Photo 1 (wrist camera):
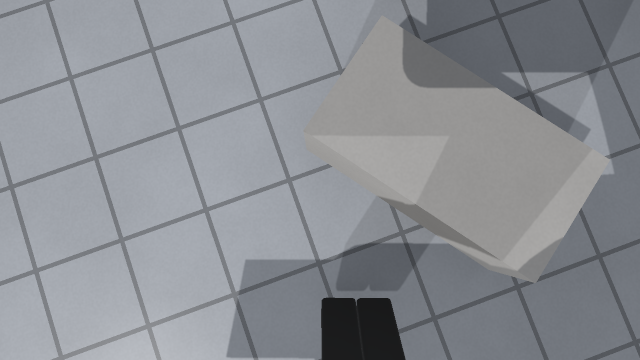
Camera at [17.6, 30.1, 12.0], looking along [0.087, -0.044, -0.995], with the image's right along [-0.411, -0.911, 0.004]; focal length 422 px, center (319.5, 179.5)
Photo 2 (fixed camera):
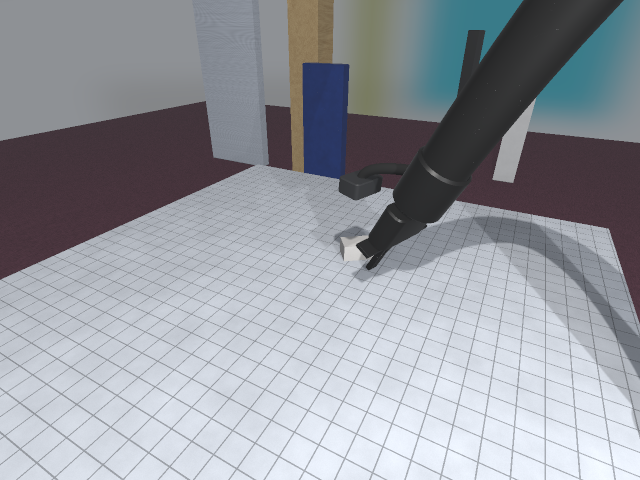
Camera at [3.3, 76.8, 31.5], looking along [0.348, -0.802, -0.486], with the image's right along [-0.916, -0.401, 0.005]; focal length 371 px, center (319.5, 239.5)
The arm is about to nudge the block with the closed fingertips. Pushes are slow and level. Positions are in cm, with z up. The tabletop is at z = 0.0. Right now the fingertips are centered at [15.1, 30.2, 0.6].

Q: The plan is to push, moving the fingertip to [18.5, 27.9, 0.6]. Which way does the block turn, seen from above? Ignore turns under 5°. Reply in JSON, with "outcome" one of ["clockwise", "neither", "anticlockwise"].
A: {"outcome": "clockwise"}

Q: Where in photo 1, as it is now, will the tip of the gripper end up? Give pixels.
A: [378, 161]

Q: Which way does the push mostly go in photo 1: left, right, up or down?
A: up

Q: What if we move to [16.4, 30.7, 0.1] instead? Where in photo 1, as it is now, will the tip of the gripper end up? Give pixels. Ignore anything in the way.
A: [318, 270]
